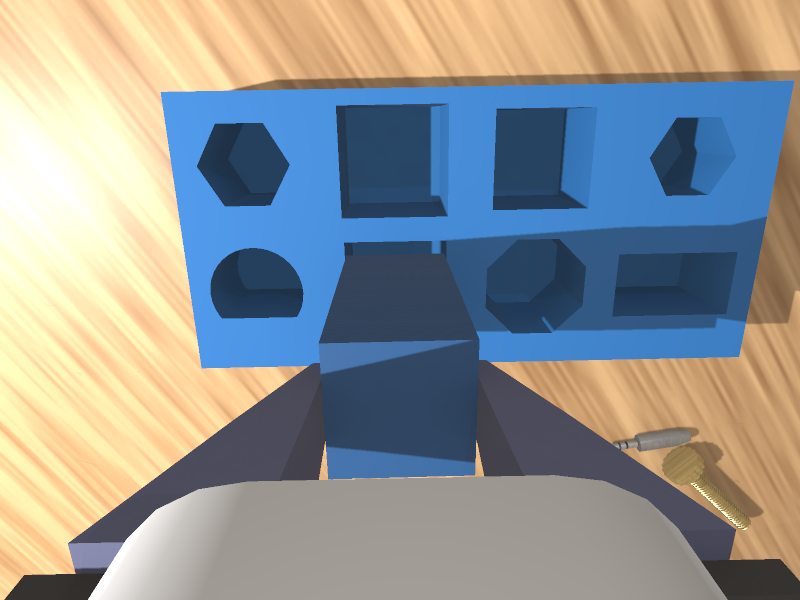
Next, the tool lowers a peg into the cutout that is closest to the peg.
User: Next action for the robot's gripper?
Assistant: It's lined up and straight, so push it straight in.
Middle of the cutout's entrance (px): (396, 290)
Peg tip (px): (396, 300)
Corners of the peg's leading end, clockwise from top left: (346, 255), (444, 253), (443, 343), (350, 345)
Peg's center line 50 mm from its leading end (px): (398, 359)
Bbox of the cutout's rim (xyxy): [344, 240, 446, 337]
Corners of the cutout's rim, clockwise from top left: (344, 242), (446, 240), (445, 335), (348, 337)
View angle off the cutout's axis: 17°
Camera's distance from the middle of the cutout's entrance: 20.6 cm
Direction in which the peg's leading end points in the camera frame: [-0.02, -0.32, 0.95]
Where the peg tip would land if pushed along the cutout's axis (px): (396, 290)
